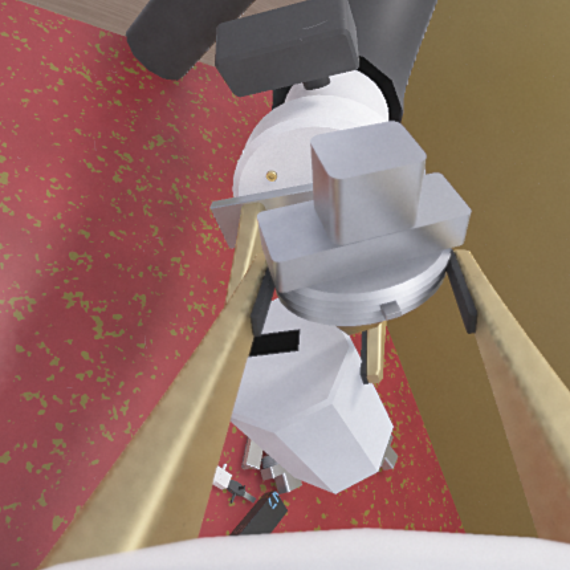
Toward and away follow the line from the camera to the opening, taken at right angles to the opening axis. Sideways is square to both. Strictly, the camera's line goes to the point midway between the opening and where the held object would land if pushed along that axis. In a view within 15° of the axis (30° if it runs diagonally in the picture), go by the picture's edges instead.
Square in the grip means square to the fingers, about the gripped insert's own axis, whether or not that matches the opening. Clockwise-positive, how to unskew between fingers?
+21°
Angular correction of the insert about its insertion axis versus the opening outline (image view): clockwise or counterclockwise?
clockwise
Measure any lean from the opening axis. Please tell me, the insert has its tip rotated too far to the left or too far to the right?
Too far to the left.
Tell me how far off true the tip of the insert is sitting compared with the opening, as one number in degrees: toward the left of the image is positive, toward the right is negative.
15°
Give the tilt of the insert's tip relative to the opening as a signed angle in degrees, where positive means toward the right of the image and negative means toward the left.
-15°
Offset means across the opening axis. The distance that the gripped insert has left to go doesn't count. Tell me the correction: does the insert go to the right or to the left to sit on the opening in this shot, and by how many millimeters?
To the left, 24 millimeters
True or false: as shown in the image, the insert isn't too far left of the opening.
True
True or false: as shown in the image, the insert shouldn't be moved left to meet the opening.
False
